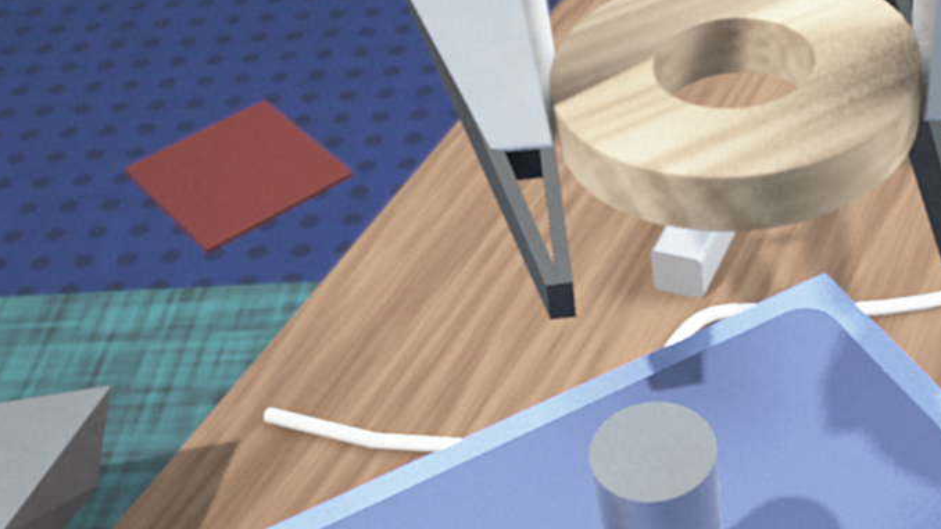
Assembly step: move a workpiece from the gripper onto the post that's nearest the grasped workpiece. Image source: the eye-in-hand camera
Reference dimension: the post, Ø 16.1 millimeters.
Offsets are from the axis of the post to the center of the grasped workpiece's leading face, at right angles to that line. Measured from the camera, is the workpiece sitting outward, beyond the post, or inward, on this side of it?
Outward
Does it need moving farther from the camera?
No.
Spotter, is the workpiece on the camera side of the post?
No
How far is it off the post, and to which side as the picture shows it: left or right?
12.7 mm to the right
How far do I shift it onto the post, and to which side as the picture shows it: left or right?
12.7 mm to the left
